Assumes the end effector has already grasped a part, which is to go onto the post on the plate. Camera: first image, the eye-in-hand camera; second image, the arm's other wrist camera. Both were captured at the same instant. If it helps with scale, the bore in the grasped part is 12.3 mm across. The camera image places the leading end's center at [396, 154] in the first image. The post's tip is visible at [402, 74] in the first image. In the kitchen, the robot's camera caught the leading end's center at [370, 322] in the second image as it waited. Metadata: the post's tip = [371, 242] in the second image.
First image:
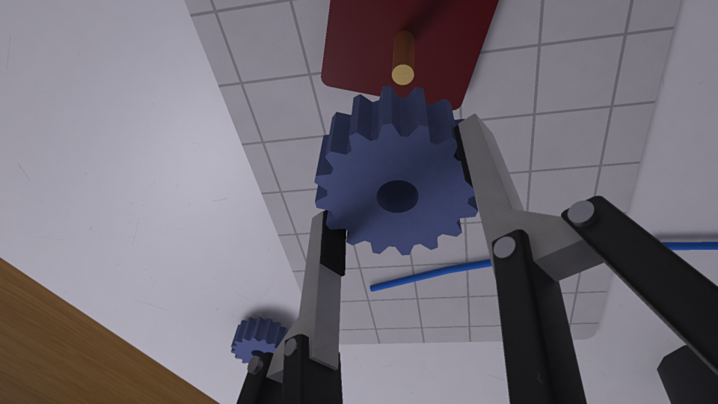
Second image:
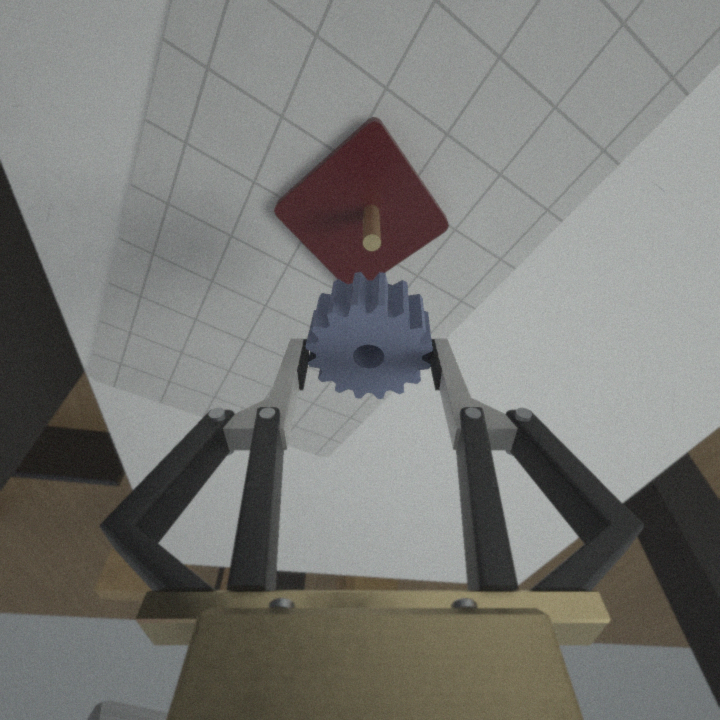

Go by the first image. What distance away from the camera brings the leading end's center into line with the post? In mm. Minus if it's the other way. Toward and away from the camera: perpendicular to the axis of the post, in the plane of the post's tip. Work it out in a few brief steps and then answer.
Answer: The first image: leading end at [396, 154], post at [402, 74]
The second image: leading end at [370, 322], post at [371, 242]
Let g be the gap along the axis, d the offset away from the first image's camera, and s the offset to the right in the first image
s ≈ -1.1 mm
In the first image it looks 25.1 mm out along the axis: 0.44 g + 0.9 d + 0.01 s = 25.1
In the second image it looks 32.3 mm out along the axis: 0.46 g - 0.65 d - 0.6 s = 32.3
Solving: g = 64.0 mm, d = -3.4 mm
Final answer: 3.4

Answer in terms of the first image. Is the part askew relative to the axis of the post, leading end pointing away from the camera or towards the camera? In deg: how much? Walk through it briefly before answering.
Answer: If it were straight, the part would be seen about 35° from end-on
It's seen about 34° from end-on
Its back end leans 35 - 34 = 1° towards the camera, so its leading end points away from the camera
Final answer: away, 1°

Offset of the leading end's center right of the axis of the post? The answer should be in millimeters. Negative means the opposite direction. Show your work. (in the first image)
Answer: Leading end at [396, 154], post at [402, 74]
Gap along the axis ≈ 64.2 mm
Pushed straight on, it lands at [400, 67]
Its miss has a component of 2.7 px left
Scale that way ≈ 2.33 px/mm
Offset = 2.7 / 2.33 = 1.2 mm
Final answer: -1.2
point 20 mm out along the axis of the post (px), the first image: [402, 97]
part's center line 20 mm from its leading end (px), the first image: [397, 193]
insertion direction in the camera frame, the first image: [0.09, -0.65, 0.75]
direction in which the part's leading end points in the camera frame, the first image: [0.04, -0.64, 0.77]
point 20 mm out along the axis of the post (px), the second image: [372, 262]
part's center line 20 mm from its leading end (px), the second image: [368, 353]
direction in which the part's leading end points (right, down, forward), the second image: [0.05, -0.68, 0.73]
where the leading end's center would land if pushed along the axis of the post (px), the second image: [369, 248]

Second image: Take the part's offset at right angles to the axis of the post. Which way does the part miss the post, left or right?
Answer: left

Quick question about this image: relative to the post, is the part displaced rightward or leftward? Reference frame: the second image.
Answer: It's displaced leftward.
